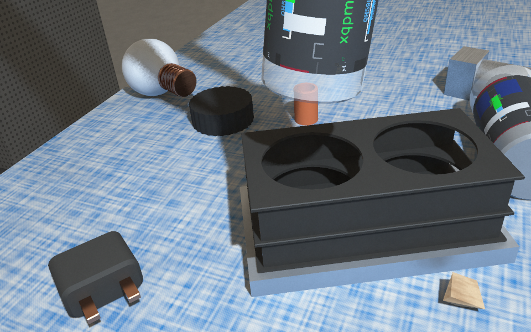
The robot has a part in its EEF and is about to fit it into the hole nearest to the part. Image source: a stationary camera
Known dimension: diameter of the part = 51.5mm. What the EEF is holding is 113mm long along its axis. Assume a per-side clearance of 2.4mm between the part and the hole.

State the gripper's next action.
Tilt the part's upper end 8 deg left and 5 deg toward the camera, pivoting on its leading end. Move the part 0.4 cm toward the camera. Then push it straight in.
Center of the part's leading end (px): (311, 85)
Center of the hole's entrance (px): (311, 158)
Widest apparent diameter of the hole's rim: 101 px
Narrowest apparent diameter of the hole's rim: 57 px
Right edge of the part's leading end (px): (357, 89)
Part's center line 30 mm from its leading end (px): (318, 26)
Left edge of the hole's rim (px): (261, 159)
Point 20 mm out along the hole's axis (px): (311, 127)
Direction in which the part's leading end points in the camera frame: [-0.07, 0.86, 0.50]
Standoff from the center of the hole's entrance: 4.3 cm
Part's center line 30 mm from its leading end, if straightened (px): (310, 27)
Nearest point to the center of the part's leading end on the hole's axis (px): (310, 88)
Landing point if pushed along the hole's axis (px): (312, 154)
